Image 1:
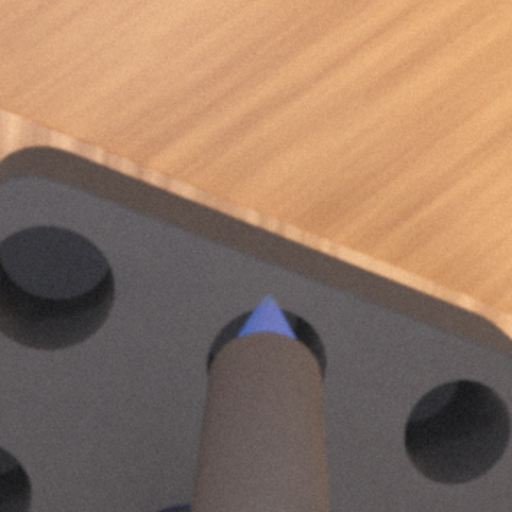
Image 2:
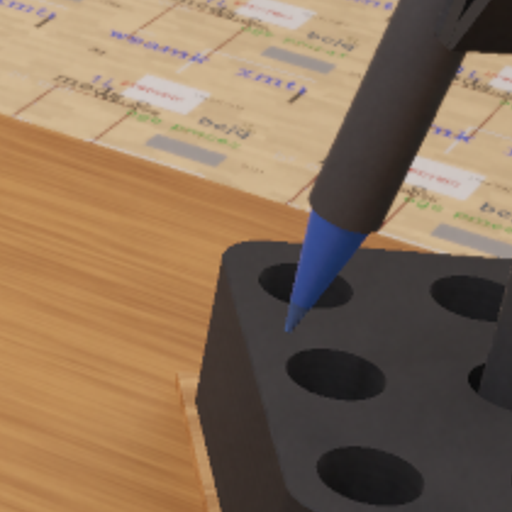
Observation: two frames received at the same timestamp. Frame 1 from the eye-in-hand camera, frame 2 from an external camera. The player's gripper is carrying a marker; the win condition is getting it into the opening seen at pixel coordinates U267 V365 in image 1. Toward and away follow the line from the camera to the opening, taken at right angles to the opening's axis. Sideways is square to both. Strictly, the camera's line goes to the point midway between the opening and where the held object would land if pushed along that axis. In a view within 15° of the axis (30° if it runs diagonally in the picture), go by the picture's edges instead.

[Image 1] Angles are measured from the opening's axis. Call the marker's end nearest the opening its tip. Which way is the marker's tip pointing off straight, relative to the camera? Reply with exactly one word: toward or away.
toward

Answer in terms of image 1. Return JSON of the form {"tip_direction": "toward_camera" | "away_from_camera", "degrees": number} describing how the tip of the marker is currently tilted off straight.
{"tip_direction": "toward_camera", "degrees": 5}

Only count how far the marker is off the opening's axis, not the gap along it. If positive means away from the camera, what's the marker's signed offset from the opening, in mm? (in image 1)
-15.9 mm

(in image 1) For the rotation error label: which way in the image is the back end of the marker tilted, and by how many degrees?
Left, 11°
